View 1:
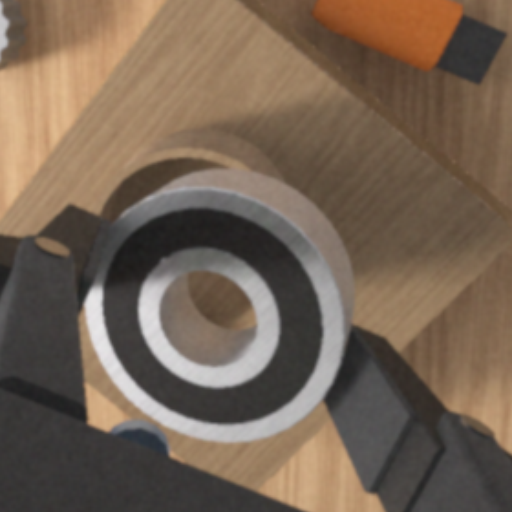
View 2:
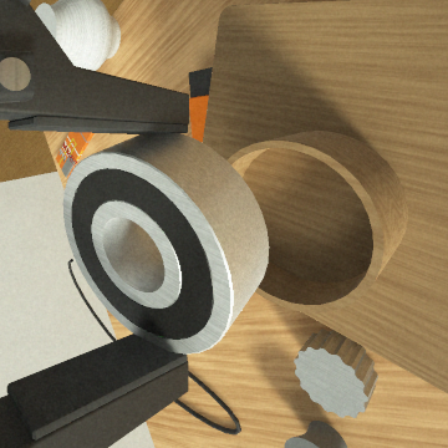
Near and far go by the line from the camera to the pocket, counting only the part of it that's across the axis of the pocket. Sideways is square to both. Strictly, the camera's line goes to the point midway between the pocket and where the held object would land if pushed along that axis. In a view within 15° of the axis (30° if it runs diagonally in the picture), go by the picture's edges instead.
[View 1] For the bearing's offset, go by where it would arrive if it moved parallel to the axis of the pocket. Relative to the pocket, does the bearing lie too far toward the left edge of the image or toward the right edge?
It lies too far toward the right edge.

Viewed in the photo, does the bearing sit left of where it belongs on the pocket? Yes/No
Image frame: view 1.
No

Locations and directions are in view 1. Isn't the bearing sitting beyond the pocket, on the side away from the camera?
No

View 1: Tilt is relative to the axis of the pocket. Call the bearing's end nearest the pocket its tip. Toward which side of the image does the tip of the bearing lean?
Right

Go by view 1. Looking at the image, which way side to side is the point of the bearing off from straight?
Right
